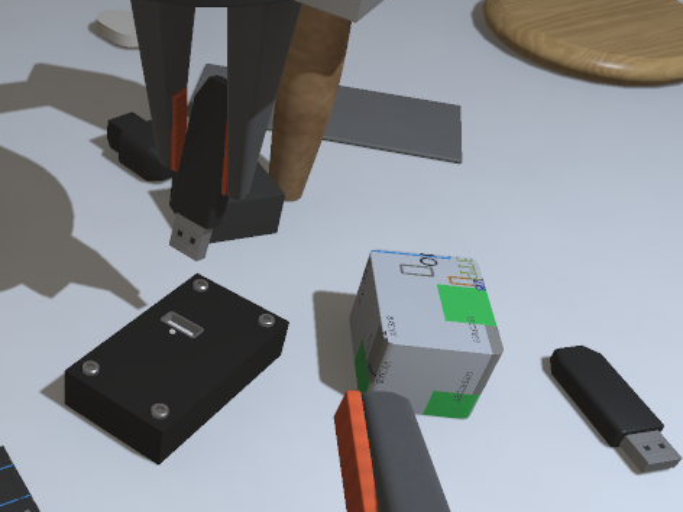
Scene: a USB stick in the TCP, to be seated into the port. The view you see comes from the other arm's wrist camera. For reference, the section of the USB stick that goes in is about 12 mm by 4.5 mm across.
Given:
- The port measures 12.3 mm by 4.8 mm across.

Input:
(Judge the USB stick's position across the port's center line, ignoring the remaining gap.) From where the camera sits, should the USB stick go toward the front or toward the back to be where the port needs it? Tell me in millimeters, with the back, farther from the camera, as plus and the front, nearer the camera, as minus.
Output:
-17 mm
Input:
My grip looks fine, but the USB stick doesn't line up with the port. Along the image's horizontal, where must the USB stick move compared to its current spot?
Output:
To the right of it.
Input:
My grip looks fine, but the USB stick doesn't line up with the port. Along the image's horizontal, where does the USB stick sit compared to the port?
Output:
To the left of it.
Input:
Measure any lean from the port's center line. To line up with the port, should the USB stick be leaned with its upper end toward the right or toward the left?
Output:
Its upper end should be leaned toward the left.
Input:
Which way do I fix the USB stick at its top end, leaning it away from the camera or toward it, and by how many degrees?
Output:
Toward the camera, 8°
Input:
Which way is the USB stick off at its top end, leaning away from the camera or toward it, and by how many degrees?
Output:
Away from the camera, 8°
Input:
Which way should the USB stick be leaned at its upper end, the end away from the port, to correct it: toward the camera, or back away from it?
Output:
Toward the camera
